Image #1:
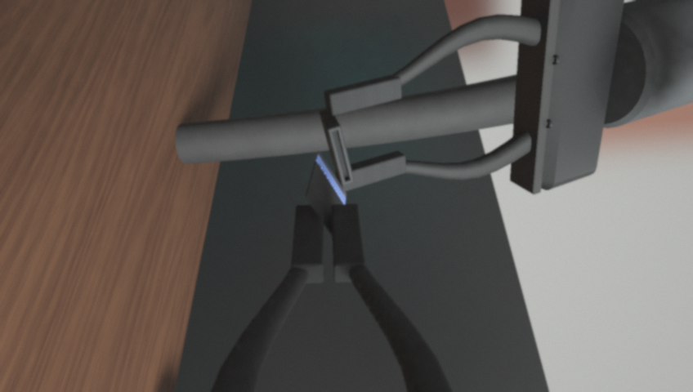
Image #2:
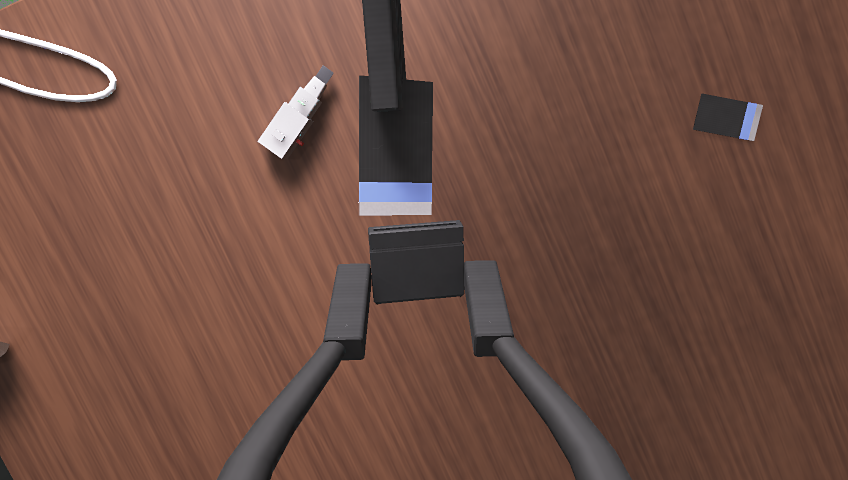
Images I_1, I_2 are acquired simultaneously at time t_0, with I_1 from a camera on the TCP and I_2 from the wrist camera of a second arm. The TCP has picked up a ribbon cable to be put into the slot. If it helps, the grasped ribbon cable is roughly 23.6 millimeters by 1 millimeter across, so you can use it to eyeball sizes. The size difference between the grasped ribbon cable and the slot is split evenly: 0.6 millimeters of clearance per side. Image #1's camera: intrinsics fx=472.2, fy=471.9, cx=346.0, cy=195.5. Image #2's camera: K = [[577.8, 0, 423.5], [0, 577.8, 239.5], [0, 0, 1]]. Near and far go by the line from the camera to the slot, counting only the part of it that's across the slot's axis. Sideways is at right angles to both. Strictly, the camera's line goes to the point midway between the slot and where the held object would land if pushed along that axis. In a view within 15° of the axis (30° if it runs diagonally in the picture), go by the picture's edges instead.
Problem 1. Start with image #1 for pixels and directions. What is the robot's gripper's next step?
Tilt the ribbon cable's back end 14° to the right and 7° away from the viewer, pivoting on its tip. Turn it 16° clockwise, as seen from its back end. Shift the ribbon cable 6.8 mm to the right and 4.3 mm toward the viewer. Then slide it straight in.
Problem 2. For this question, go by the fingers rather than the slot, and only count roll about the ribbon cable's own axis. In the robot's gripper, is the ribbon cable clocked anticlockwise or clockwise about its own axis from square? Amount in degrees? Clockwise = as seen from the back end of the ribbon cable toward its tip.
anticlockwise, 29°
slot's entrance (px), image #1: [341, 156]
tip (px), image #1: [332, 173]
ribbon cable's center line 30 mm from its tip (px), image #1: [325, 206]
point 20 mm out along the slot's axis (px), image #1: [351, 177]
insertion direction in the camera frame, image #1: [-0.21, -0.48, 0.85]
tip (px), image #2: [396, 215]
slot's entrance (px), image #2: [415, 226]
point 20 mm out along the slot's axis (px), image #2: [412, 160]
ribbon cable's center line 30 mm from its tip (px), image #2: [396, 116]
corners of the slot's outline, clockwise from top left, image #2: [373, 228], [455, 221], [456, 224], [374, 230]
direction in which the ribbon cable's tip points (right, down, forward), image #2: [-0.01, 1.00, 0.10]
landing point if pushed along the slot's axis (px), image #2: [396, 221]
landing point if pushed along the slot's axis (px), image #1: [331, 171]
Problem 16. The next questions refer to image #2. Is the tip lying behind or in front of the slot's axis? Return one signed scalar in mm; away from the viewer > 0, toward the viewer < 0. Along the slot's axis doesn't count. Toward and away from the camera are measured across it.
5.6
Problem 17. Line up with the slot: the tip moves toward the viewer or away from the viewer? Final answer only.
toward
